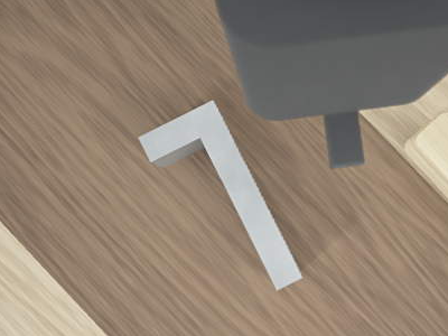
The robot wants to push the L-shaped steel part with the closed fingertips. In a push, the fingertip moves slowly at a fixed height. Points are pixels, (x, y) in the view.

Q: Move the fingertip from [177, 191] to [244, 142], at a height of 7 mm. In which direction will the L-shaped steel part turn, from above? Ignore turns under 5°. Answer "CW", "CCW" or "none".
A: CW
